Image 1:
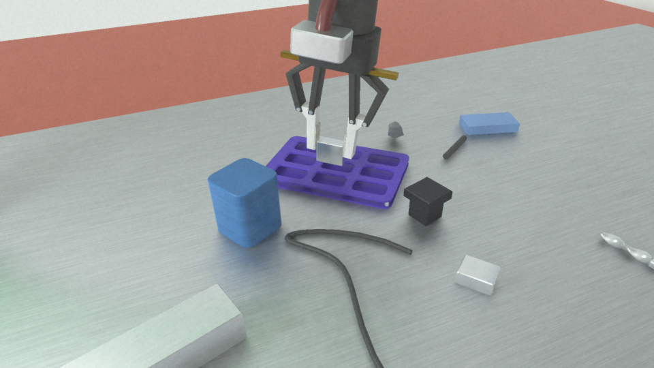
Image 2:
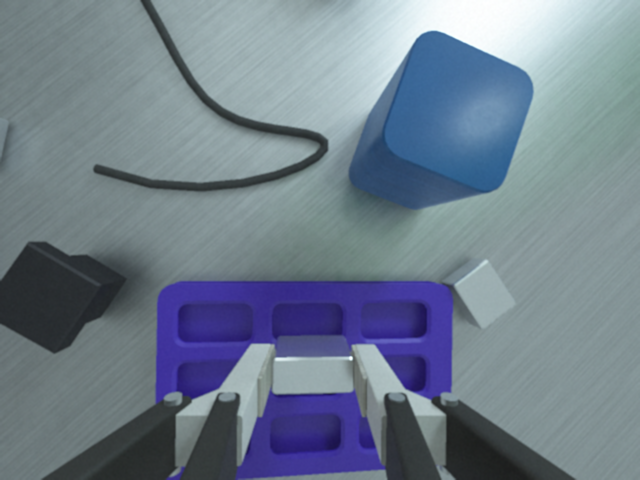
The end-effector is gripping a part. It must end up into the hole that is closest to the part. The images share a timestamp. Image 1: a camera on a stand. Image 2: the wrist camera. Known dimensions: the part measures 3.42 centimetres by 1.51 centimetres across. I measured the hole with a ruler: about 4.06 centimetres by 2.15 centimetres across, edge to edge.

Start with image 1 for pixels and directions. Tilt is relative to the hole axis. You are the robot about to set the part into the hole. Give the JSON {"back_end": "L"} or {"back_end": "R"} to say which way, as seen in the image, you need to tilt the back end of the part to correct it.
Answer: {"back_end": "L"}

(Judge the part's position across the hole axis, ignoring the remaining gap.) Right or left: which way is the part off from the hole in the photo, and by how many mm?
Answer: Right, 2.5 mm

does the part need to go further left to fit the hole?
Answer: yes

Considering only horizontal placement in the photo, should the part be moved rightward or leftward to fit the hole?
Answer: It should be moved leftward.

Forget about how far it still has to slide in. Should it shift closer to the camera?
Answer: Yes

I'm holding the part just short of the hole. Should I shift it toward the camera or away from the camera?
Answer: I should shift it toward the camera.

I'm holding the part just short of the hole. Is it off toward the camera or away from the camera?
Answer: It's off away from the camera.
